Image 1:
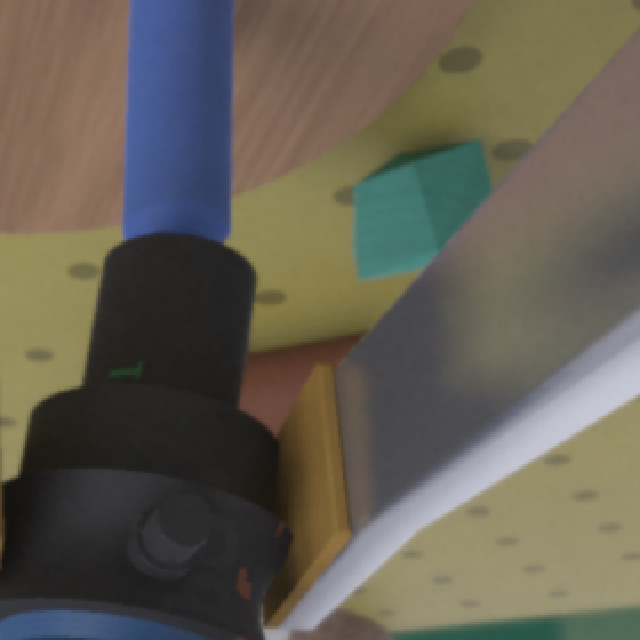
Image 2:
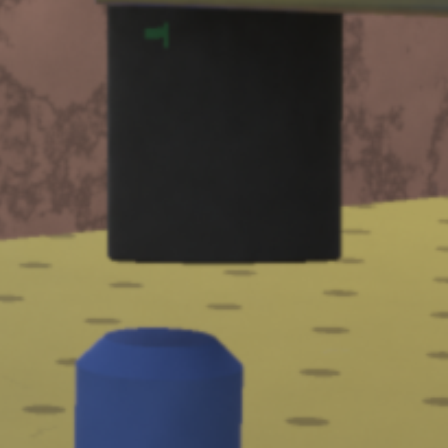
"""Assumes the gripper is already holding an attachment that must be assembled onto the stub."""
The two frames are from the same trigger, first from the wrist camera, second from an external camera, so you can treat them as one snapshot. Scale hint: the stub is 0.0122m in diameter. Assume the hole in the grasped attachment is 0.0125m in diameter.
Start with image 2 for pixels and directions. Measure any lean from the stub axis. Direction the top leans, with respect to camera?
Away from the camera.
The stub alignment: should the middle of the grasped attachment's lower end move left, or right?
Left
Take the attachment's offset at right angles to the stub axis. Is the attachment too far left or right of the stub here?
right
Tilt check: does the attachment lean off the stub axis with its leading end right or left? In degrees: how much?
Right, 1.4°
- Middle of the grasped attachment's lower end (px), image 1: (180, 272)
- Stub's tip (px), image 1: (175, 246)
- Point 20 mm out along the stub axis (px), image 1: (171, 409)
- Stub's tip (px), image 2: (160, 337)
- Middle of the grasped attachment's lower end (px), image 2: (223, 260)
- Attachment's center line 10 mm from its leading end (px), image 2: (224, 121)
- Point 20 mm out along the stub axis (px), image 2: (167, 62)
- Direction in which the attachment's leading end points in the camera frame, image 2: [0.01, 1.00, 0.06]
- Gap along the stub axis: 5.7 mm
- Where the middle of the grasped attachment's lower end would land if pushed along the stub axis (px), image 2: (221, 337)
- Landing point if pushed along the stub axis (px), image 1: (181, 226)
